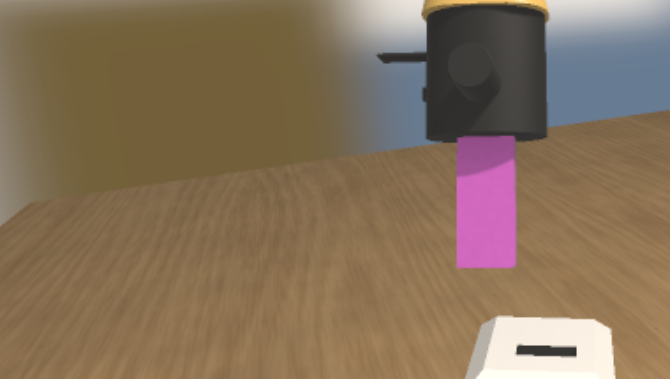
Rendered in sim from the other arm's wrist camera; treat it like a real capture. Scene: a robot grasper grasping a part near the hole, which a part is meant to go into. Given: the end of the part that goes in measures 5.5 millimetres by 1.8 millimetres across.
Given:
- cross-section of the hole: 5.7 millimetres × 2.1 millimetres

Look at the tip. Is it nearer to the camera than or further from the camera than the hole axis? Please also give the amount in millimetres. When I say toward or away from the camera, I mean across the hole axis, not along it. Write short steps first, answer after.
Tip at [487, 267], hole at [546, 350]
Gap along the axis ≈ 8.0 mm
Pushed straight in, it lands at [487, 346]
Its miss has a component of 4.4 px further from the camera
Scale that way ≈ 4.93 px/mm
Offset = 4.4 / 4.93 = 0.9 mm
Answer: Further, 0.9 mm
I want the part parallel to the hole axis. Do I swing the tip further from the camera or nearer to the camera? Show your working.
If it were straight, the part would be seen about 69° from end-on
It's seen about 88° from end-on
Its rear end leans 88 - 69 = 19° further from the camera, so its tip points nearer to the camera
Answer: Further
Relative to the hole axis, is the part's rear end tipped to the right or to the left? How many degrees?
Left, 1°
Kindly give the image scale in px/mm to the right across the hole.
10.5
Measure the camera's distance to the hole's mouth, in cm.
7.4 cm
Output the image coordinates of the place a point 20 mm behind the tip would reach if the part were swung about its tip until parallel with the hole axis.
[487, 55]
